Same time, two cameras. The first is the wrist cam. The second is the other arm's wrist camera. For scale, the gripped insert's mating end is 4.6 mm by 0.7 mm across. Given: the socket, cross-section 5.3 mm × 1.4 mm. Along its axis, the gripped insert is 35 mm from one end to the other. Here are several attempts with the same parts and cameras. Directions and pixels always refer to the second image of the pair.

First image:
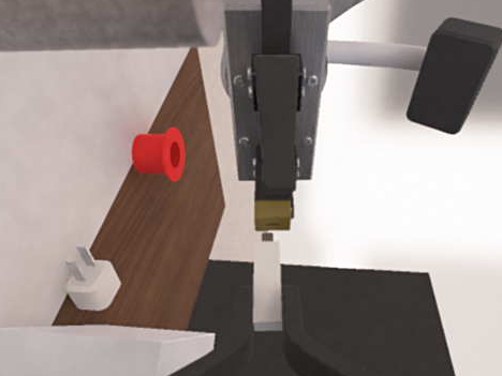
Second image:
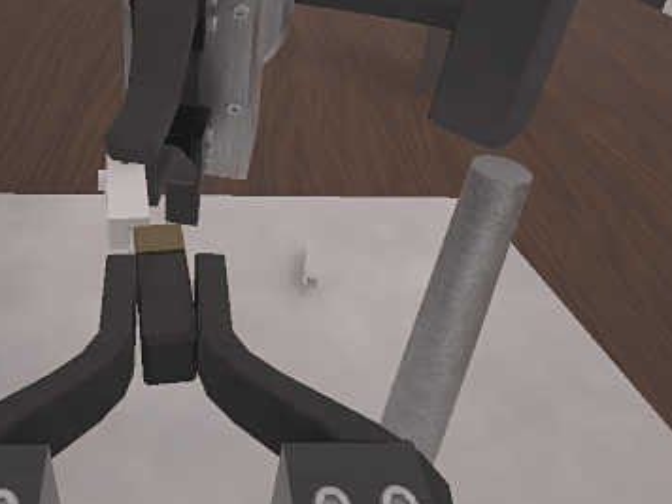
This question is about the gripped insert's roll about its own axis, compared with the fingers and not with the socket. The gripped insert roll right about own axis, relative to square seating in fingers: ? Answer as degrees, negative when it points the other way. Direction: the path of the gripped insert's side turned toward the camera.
2

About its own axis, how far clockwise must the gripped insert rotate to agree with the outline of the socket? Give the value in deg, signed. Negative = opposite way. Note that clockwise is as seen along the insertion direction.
1

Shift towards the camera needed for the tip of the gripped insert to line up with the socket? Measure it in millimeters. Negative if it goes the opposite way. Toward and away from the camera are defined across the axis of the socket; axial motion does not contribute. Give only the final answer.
2
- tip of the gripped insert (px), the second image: (130, 255)
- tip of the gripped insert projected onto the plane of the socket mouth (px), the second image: (130, 256)

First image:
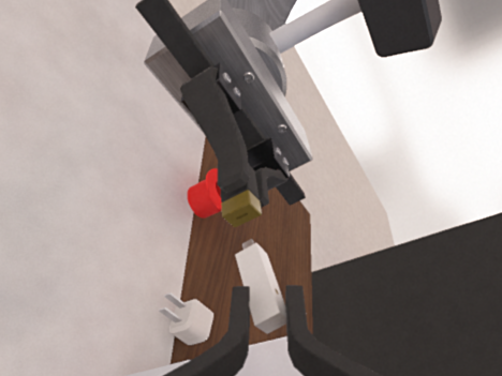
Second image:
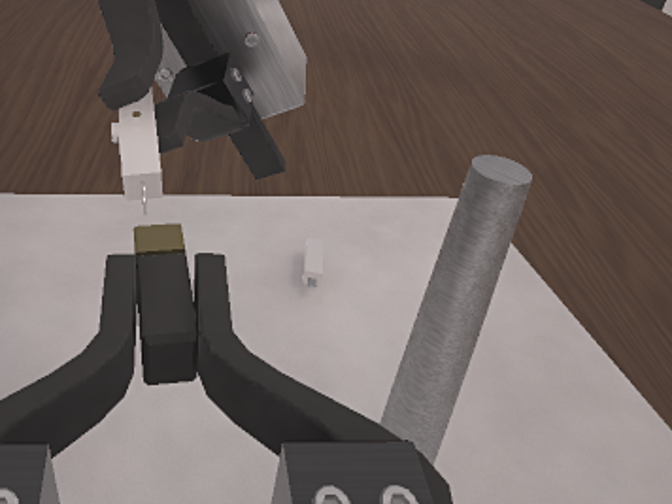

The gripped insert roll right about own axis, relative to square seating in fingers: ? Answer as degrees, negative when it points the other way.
27

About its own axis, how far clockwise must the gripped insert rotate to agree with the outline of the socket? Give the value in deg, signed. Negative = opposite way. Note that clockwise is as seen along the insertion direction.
-3

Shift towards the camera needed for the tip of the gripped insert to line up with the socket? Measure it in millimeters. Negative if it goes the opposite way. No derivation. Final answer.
0
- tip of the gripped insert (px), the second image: (144, 209)
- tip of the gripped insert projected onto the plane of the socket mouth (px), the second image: (148, 247)
